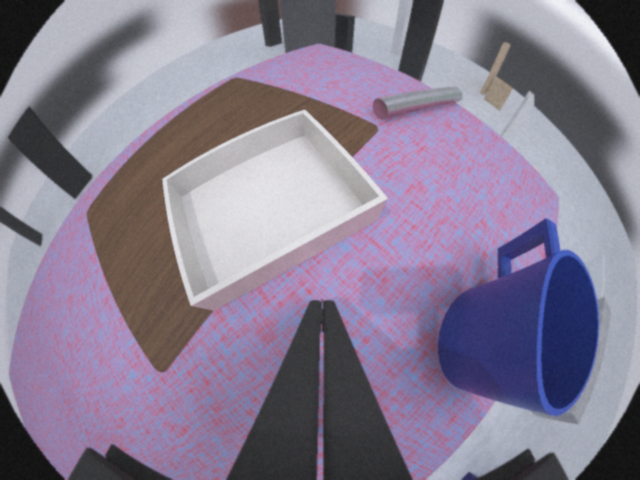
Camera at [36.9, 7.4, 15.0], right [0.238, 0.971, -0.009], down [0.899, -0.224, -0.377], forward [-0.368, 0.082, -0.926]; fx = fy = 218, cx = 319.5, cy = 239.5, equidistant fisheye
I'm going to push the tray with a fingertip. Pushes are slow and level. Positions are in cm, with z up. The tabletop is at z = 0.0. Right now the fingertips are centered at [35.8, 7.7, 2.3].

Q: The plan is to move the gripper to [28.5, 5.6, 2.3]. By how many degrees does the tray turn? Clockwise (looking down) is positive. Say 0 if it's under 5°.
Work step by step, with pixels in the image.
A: The push goes from [322, 304] to [266, 205].
In the image, it goes mostly up.
The center of mass is at [261, 198]. Projected to the push's height, it's at [256, 188].
The push's line passes through the center of mass.
Pushing up, through the center of mass, slides it with almost no turn.
Answer: 0

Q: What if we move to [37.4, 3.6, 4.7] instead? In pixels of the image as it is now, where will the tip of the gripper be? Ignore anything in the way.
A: [245, 348]

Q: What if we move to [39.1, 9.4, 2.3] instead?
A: [365, 352]

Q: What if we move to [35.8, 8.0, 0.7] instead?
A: [325, 305]

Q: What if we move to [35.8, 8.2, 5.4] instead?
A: [333, 295]

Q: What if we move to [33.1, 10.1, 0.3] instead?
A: [346, 260]

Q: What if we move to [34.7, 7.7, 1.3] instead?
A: [317, 289]
